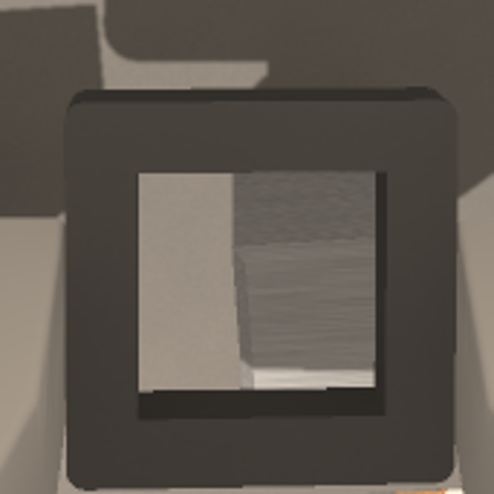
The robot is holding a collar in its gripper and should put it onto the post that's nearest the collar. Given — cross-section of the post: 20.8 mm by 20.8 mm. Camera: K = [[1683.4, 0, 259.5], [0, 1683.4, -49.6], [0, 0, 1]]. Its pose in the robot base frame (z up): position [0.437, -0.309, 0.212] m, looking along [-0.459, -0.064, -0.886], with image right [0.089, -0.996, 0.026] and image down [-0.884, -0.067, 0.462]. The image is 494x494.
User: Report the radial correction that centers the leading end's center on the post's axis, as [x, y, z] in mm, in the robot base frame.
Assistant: [-9.7, -9.3, 2.7]
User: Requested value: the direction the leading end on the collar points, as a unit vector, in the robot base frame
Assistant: [-0.40, 0.00, -0.92]
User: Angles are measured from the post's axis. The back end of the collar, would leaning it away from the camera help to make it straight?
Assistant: Yes
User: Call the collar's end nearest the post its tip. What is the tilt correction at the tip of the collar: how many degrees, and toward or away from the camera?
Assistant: 10° toward the camera
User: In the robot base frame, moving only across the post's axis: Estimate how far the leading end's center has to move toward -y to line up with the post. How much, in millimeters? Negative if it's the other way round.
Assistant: 9
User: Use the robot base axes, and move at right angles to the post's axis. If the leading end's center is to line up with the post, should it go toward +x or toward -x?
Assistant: -x
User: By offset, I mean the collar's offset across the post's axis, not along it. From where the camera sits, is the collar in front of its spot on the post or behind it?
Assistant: in front
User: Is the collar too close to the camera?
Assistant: Yes.
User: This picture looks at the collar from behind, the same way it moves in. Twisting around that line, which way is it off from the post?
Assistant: Clockwise.
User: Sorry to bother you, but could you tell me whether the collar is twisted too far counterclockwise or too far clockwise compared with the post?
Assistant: Clockwise
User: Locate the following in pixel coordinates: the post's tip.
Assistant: [337, 337]
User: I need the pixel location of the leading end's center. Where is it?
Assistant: [257, 272]
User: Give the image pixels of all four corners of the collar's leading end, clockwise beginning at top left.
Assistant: [68, 89], [444, 86], [440, 451], [71, 458]
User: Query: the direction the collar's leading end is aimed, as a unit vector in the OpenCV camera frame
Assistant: [-0.06, -0.07, 1.00]
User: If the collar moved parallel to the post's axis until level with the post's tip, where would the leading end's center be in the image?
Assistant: [256, 242]
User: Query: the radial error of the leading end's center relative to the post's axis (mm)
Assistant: 14 mm
